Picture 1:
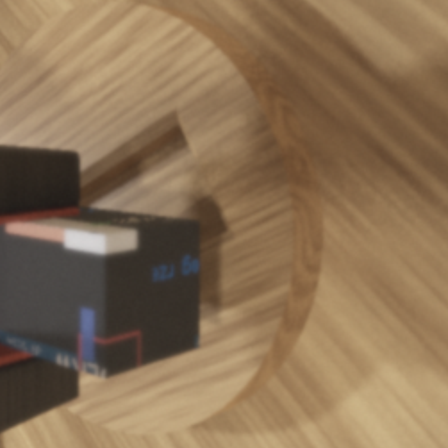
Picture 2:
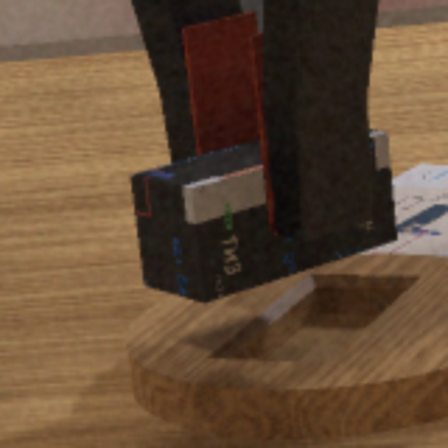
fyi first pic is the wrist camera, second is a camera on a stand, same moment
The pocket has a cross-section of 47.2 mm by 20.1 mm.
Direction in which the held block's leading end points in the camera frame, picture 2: [0.10, 0.95, 0.29]
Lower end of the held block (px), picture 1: (87, 262)
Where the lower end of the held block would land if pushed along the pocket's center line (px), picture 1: (130, 254)
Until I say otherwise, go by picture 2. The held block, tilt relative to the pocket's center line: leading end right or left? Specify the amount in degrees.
0°
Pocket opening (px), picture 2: (318, 315)
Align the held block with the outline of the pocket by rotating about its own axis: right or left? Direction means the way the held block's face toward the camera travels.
Right
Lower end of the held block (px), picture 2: (272, 263)
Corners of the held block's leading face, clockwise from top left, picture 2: (144, 286), (333, 226), (397, 240), (204, 304)
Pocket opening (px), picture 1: (103, 229)
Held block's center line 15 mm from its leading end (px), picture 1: (22, 274)
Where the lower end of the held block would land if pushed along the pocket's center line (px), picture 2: (279, 321)
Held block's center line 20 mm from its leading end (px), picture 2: (261, 160)
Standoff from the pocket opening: 11.6 mm
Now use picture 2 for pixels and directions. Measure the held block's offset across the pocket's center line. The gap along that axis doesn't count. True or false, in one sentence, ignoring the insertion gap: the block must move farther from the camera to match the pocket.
True, it must move farther from the camera.
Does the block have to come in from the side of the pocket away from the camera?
No
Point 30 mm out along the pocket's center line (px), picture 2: (302, 163)
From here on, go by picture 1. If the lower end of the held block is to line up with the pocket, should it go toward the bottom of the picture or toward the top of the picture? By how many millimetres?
Up, 5.3 mm
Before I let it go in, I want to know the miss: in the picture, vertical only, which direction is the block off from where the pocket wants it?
Down
